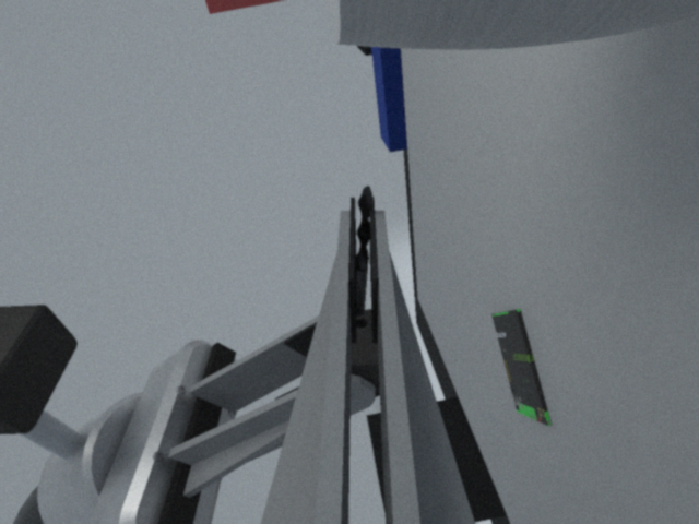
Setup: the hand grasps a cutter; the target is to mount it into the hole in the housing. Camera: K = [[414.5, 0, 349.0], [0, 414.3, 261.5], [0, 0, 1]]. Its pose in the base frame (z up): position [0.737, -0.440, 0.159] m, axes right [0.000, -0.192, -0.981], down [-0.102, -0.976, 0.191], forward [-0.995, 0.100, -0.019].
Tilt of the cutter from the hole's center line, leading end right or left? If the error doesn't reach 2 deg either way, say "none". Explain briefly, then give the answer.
Leading end at (358, 312)
50 mm back along its center line: (365, 204)
If it were straight, that would be at (355, 201)
The difference has a component of 9.8 px right
At about 3.45 px/mm, that's 9.8 / 3.45 = 2.8 mm
Its back end leans asin(2.8 / 50) = 3° that way, so its leading end points left
=> left
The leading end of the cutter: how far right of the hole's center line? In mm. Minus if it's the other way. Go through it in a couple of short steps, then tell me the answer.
Leading end at (358, 312), hole at (361, 323)
Gap along the axis ≈ 6.1 mm
Pushed straight in, it lands at (359, 322)
Its miss has a component of 2.5 px left
Scale that way ≈ 2.61 px/mm
Offset = 2.5 / 2.61 = 1.0 mm
=> -1.0
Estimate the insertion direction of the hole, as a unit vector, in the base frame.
[-0.76, -0.65, 0.09]
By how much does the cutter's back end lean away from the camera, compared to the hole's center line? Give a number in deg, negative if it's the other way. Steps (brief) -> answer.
If it were straight, the cutter would be seen about 40° from end-on
It's seen about 38° from end-on
Its back end leans 40 - 38 = 2° toward the camera, so its leading end points away from the camera
=> -2
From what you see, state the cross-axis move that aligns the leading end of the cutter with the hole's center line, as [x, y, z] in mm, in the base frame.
[0.2, -0.4, -0.9]
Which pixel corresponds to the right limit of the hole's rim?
(367, 322)
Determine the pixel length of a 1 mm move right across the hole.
2.6
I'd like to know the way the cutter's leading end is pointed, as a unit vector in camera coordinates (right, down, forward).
[-0.02, 0.71, 0.70]
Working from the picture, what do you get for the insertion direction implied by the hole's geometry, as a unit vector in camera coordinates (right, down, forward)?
[0.03, 0.73, 0.68]
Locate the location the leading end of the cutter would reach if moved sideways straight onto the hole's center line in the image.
(361, 312)
